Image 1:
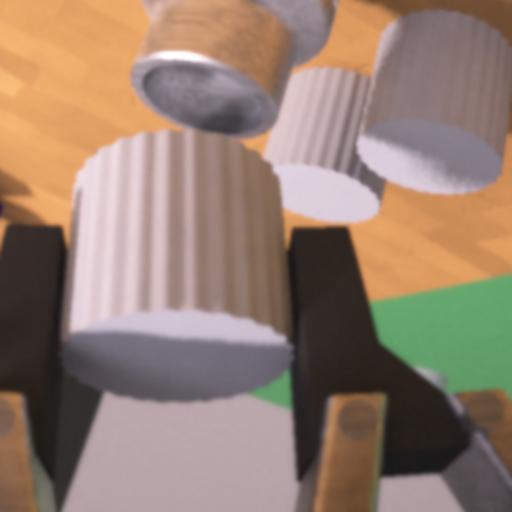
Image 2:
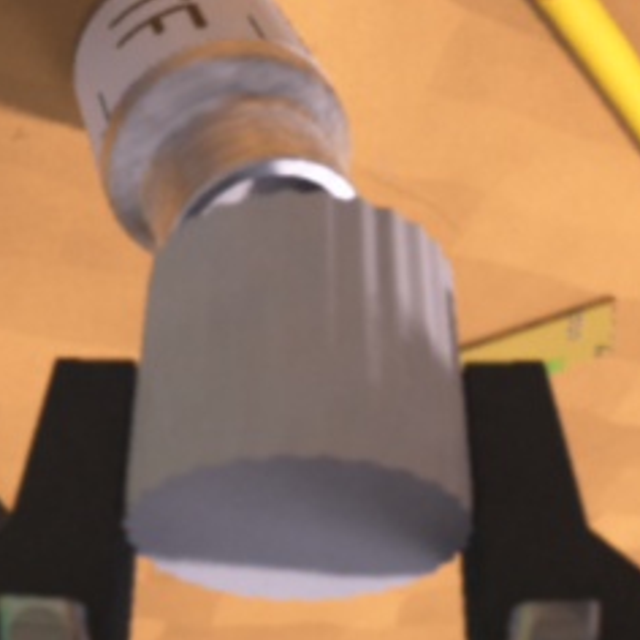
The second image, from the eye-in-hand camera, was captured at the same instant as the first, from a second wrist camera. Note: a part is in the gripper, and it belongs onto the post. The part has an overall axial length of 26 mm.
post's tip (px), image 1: (202, 101)
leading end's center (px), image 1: (177, 195)
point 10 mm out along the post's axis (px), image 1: (181, 160)
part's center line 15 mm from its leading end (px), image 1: (177, 286)
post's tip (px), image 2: (268, 246)
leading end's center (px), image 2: (300, 291)
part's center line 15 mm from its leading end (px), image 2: (299, 425)
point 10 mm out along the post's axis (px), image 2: (295, 303)
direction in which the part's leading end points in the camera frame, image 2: [0.02, -0.77, 0.64]
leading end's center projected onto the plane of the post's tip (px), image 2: (262, 214)
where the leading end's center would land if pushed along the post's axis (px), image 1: (204, 116)
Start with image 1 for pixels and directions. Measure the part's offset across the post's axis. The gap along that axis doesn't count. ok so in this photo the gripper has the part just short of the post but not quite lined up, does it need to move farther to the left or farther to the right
farther to the left
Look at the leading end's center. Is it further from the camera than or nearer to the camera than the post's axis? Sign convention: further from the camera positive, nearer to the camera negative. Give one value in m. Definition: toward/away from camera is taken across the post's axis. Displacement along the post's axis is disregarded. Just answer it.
0.0044
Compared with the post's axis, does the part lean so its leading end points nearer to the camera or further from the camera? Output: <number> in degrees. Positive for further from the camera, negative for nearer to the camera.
16
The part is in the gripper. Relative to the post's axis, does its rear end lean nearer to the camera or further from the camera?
nearer
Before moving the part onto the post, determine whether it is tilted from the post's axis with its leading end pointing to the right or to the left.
left
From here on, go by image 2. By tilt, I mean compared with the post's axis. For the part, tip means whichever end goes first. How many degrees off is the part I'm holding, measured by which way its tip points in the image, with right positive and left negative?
21°
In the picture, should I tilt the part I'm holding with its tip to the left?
Yes
